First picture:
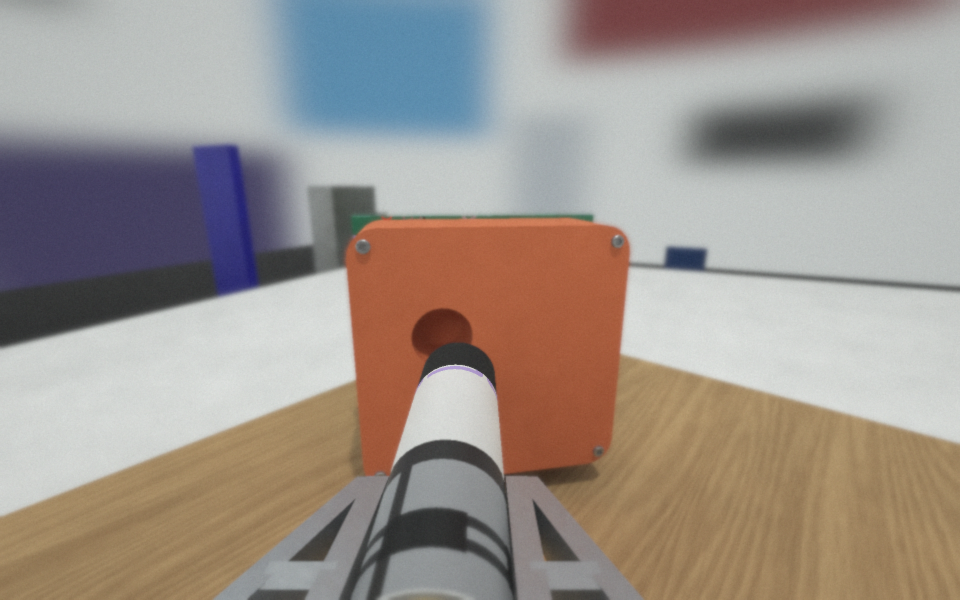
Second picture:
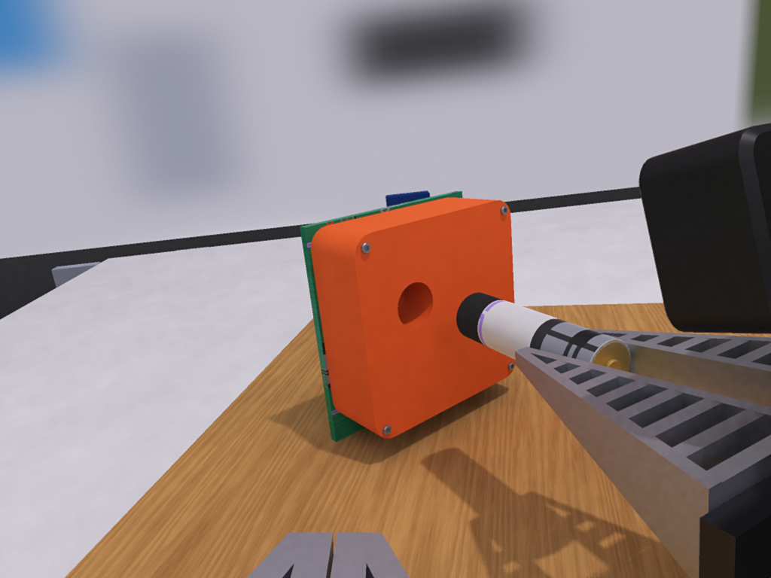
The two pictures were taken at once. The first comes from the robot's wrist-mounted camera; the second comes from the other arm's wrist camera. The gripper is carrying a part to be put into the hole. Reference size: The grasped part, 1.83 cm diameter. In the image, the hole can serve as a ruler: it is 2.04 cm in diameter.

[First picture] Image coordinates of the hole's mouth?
(442, 337)

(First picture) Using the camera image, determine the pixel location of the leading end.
(458, 375)

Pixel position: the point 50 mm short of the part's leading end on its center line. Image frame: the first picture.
(441, 539)

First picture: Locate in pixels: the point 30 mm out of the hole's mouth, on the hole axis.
(452, 377)

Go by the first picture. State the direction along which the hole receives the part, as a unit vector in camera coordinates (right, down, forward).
[-0.18, -0.26, 0.95]

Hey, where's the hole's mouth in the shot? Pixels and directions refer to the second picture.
(415, 305)

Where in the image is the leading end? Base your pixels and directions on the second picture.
(475, 315)

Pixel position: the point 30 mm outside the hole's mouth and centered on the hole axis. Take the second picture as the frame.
(465, 319)

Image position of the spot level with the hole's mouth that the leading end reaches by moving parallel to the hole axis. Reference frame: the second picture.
(417, 299)

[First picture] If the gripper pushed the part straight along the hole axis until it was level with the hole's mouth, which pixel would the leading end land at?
(445, 331)

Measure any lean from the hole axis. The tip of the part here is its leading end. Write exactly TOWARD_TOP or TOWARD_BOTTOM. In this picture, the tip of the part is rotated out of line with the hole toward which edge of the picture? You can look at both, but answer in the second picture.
TOWARD_TOP

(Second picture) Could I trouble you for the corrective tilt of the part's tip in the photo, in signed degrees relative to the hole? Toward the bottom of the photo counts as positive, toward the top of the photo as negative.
+4.5°

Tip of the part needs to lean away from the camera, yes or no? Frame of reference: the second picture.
No

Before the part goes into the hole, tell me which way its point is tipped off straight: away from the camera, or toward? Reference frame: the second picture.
Away

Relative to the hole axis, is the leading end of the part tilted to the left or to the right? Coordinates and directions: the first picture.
Right

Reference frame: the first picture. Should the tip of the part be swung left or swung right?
It should be swung left.
